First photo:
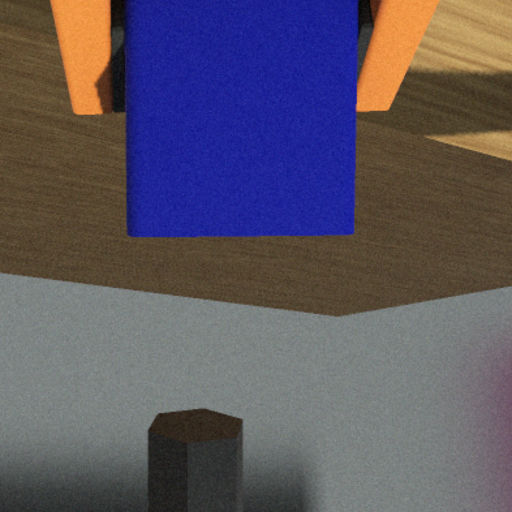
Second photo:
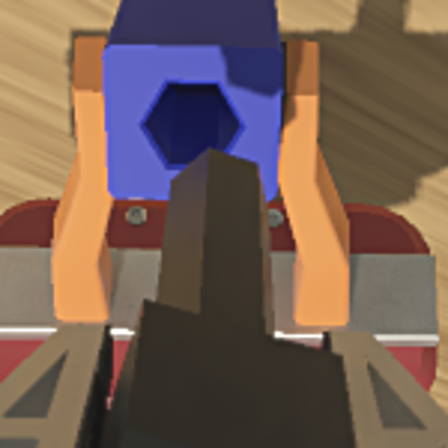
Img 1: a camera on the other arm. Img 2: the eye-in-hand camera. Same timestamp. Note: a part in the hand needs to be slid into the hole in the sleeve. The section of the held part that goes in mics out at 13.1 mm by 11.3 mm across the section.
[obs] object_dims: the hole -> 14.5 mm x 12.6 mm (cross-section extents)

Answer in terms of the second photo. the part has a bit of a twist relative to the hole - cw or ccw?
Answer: cw

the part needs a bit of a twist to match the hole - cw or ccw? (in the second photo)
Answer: ccw

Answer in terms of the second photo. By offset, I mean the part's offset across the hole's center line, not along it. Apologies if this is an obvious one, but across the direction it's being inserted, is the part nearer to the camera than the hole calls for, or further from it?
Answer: nearer

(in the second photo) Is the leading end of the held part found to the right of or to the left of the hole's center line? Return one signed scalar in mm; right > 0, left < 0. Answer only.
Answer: 4.3

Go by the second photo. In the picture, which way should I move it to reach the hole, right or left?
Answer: left
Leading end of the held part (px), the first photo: (196, 424)
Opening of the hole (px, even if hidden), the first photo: (231, 219)
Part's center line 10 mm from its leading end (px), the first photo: (196, 499)
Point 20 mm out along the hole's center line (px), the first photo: (231, 375)
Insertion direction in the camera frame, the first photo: [-0.01, -0.99, -0.13]
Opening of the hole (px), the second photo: (192, 126)
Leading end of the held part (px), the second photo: (219, 195)
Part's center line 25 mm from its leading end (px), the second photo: (216, 288)
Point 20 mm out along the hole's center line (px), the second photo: (187, 179)
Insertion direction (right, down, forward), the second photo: [0.01, -0.53, 0.85]
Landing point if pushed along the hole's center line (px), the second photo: (222, 121)
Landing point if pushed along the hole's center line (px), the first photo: (195, 219)

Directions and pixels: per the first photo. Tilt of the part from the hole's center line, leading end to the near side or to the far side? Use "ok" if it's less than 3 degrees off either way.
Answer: ok

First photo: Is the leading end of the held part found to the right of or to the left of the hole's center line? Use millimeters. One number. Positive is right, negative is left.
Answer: -4.4

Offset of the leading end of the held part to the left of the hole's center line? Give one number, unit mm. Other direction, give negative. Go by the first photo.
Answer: 4.4
